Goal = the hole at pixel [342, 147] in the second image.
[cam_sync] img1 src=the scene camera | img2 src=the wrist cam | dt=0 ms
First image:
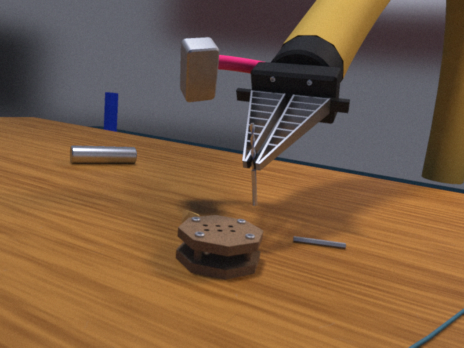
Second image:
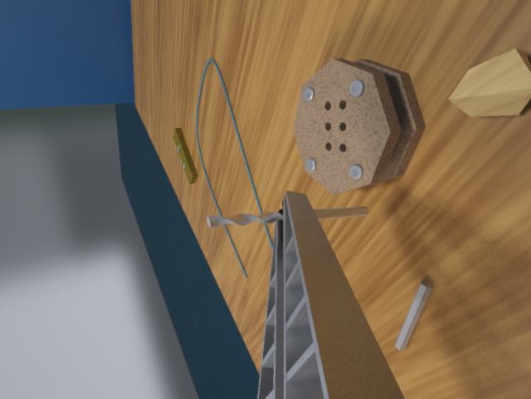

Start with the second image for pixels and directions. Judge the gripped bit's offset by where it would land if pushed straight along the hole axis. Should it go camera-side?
No.
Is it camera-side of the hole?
Yes.
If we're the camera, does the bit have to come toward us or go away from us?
away from us
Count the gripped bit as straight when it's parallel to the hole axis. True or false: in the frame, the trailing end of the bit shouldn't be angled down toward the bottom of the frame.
False
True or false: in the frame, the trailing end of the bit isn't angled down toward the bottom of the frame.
True
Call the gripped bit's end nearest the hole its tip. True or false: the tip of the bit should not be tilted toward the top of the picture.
False
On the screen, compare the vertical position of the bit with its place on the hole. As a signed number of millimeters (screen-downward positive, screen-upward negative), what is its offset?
+27.7 mm
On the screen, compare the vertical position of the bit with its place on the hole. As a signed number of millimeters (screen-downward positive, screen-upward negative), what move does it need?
-27.7 mm
